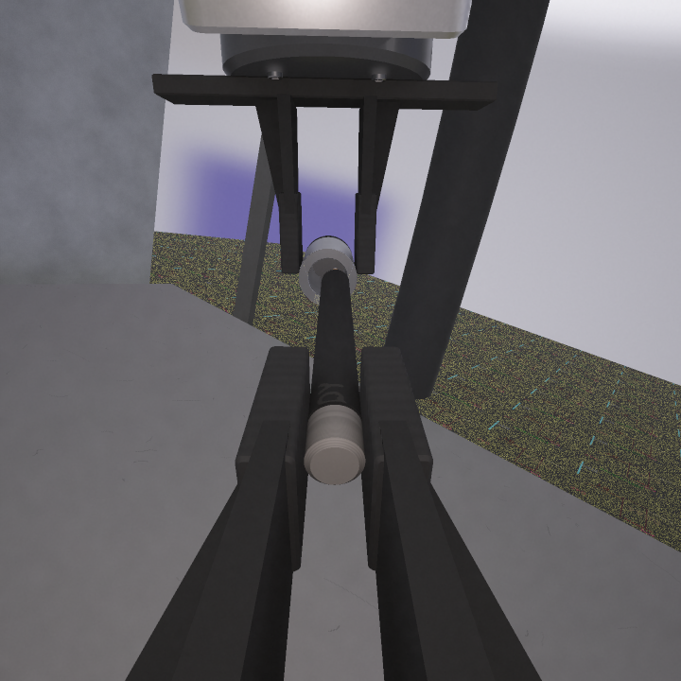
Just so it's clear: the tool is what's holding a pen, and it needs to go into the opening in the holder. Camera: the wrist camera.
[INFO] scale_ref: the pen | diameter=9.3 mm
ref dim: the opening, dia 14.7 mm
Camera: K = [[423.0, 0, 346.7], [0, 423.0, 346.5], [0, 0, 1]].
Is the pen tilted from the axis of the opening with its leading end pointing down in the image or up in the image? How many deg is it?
up, 5°
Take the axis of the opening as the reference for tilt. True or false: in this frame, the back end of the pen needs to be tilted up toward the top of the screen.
True
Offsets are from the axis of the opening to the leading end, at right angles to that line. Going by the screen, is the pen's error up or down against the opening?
The error is up on the screen.
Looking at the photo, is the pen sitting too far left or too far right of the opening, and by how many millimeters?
Too far right, 2.8 mm
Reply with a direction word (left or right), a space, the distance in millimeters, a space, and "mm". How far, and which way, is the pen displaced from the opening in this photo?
right 2.8 mm
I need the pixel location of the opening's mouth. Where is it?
(327, 278)
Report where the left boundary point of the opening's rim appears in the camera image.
(308, 278)
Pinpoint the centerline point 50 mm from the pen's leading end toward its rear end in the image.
(335, 322)
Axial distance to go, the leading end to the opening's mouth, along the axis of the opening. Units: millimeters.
Can't tell exactly from nearly end-on: roughly 0 to 4 mm. A look from the side would settle it.
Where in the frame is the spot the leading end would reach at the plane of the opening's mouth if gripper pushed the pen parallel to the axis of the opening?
(335, 268)
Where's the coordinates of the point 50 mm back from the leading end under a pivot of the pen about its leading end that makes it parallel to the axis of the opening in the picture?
(336, 308)
